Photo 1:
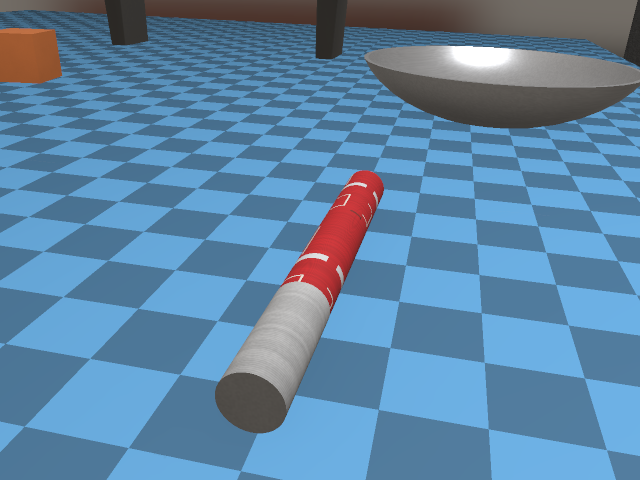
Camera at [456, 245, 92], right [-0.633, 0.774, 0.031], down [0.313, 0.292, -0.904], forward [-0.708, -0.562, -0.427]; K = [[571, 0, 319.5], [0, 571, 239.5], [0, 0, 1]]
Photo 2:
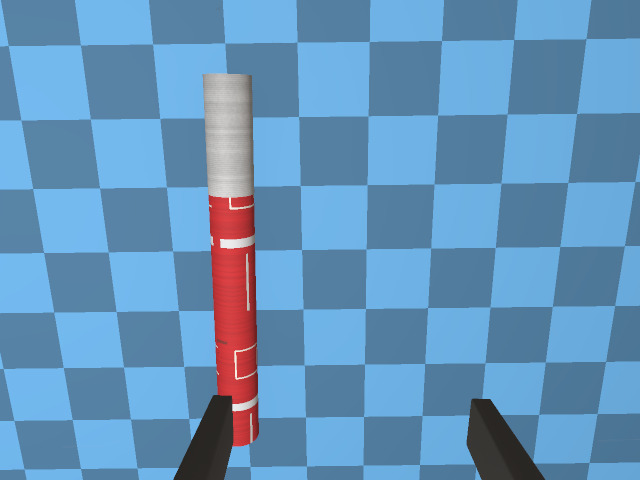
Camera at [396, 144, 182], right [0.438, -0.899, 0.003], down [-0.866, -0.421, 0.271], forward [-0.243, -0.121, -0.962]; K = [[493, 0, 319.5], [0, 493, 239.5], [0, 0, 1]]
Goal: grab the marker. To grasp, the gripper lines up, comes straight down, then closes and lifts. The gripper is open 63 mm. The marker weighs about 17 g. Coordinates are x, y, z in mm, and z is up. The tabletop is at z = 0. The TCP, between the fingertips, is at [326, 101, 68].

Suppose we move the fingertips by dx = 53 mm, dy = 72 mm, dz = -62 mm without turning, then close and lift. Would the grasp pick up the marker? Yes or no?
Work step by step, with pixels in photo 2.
Open fingertips: [131, 109] and [314, 112]
Their height above the table: 6 mm
Way in: clear.
The fingers overlap it by 10 mm from their tips.
Width at the pads: 15 mm
Once gripped, the pads press on it head-on.
Weight: about 17 g
Center of mass: [234, 271], 58 mm horizontally from the middle of where it's gripped
The pads can hold that.
Answer: Yes
